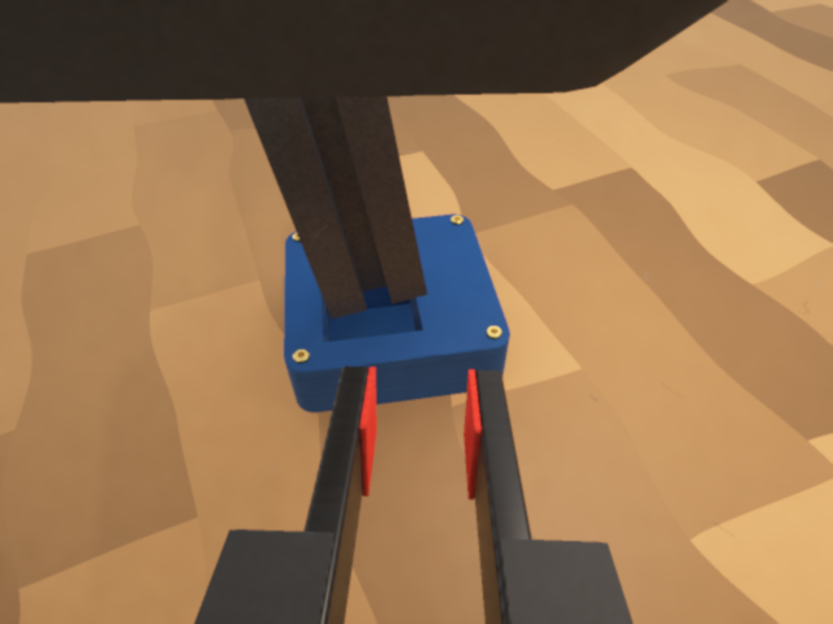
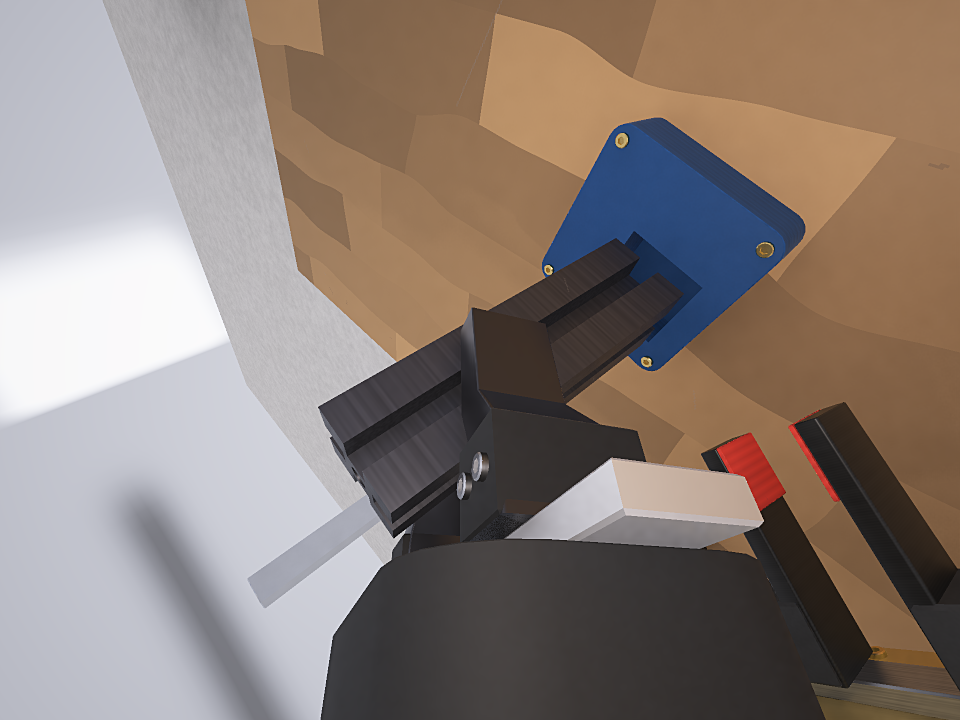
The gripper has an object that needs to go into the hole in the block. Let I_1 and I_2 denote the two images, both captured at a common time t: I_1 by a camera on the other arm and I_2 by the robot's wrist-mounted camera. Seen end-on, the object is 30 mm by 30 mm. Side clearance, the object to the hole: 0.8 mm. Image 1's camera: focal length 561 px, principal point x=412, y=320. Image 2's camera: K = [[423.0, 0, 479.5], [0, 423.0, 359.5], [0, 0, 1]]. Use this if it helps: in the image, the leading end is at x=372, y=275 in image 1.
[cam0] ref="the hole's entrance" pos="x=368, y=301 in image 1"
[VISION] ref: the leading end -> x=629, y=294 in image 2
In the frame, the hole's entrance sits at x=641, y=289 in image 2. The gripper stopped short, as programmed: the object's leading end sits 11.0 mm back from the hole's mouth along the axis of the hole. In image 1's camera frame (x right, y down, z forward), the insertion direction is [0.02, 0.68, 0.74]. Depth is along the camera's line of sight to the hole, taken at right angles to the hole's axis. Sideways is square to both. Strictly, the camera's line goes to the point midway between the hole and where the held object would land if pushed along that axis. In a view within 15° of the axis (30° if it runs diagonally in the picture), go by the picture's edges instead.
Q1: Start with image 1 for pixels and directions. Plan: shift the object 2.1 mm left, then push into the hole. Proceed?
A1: No. Tilt the object's tail end 8° right, pivoting on its leading end. Roll it 3° clockwise, as seen from its tail end. Then make that move, and slide it straight in.
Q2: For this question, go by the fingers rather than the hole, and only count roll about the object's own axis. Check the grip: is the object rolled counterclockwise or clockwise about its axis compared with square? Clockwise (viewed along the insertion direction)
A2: Counterclockwise
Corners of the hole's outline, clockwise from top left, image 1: x=319, y=274, x=409, y=264, x=423, y=330, x=323, y=342
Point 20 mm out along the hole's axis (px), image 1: x=364, y=255
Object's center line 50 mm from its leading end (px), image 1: x=330, y=132
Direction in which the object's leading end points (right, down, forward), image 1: [0.16, 0.67, 0.72]
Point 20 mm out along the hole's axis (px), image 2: x=614, y=307
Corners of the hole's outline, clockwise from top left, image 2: x=634, y=230, x=702, y=287, x=648, y=342, x=591, y=290
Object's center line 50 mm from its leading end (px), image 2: x=532, y=359
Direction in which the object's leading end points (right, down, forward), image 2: [0.76, -0.48, 0.44]
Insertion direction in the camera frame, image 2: [0.71, -0.42, 0.57]
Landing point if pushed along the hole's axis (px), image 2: x=643, y=284
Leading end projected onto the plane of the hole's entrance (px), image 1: x=375, y=299
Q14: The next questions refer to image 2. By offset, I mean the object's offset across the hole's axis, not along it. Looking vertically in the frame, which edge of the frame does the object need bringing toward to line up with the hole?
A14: The bottom edge
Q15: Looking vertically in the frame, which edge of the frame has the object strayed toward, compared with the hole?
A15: The top edge
